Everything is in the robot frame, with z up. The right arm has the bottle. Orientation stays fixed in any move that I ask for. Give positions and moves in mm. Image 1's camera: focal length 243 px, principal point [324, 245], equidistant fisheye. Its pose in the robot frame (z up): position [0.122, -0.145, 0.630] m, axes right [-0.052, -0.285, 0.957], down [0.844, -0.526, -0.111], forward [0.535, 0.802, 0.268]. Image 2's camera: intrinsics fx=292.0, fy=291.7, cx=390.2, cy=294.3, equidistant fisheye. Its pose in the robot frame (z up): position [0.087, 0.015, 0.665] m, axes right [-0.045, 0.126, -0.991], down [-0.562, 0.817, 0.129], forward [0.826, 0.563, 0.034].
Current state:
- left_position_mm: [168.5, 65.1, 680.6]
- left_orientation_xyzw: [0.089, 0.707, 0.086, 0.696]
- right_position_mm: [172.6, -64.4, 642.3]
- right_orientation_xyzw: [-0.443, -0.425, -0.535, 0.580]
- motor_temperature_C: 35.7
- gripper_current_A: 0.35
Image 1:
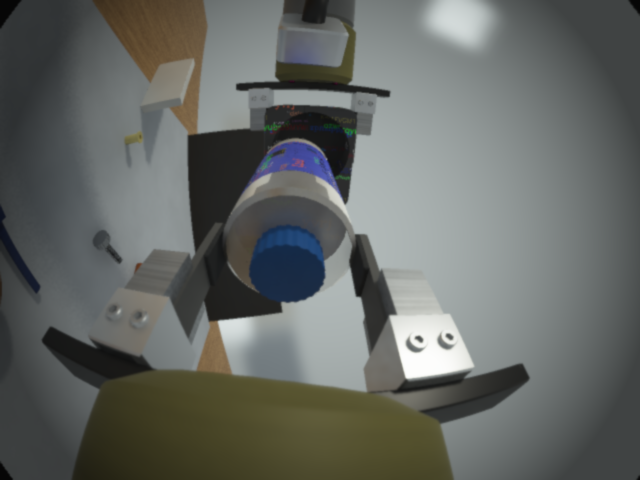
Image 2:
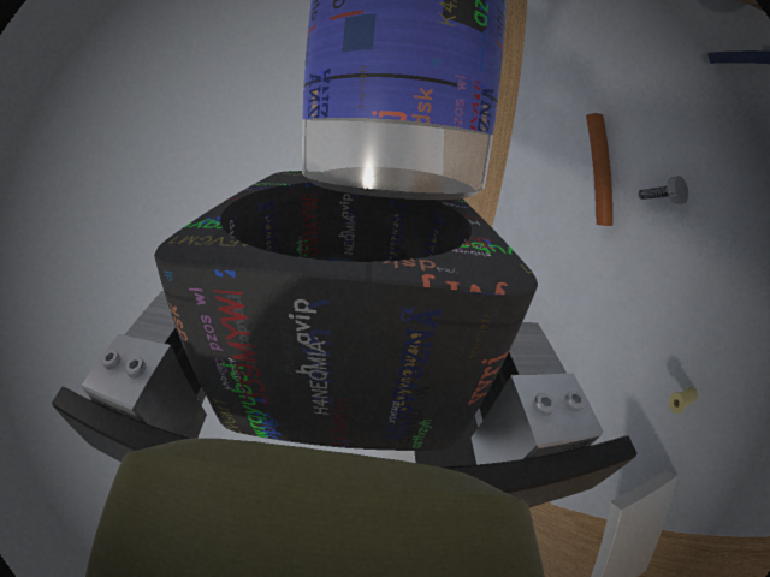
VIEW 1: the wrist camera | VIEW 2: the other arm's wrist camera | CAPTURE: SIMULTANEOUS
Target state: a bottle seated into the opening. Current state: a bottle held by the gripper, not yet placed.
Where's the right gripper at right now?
[172.6, -64.4, 642.3]
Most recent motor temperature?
35.7 C
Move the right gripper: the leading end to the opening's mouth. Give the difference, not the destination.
[-15.4, 1.7, 12.0]
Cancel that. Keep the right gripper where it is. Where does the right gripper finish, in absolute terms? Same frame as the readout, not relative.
[172.6, -64.4, 642.3]
